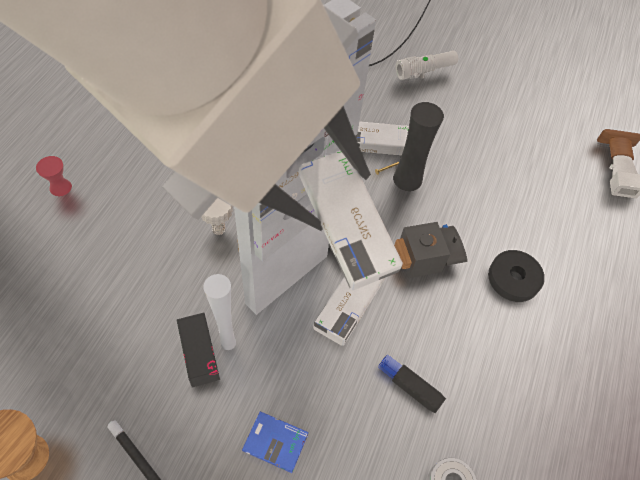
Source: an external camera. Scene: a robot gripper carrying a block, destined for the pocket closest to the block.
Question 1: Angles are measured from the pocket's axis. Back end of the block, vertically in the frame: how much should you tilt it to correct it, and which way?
23°, up
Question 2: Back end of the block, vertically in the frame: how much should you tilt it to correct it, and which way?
23°, up
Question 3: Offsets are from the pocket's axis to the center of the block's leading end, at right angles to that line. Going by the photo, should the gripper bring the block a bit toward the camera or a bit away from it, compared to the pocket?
A bit away from the camera, 8 mm.
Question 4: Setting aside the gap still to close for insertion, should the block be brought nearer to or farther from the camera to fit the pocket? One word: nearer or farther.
farther
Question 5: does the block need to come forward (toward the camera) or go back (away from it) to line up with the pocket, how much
back, 8 mm
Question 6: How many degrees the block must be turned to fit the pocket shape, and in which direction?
8° clockwise
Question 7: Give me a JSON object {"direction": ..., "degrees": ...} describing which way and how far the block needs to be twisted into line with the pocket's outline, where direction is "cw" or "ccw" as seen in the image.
{"direction": "cw", "degrees": 8}
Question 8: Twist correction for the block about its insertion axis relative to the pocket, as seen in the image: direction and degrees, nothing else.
clockwise 8°
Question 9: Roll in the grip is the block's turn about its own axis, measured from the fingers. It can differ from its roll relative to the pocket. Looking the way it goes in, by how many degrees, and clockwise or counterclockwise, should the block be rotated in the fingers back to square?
It should be rotated 19° counterclockwise back to square.
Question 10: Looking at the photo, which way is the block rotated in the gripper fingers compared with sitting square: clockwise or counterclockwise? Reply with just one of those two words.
clockwise
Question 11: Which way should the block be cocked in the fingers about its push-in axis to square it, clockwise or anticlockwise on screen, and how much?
anticlockwise, 19°
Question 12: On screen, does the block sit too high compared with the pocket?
Yes
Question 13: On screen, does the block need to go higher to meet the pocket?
No
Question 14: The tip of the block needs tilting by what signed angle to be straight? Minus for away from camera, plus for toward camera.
+2°
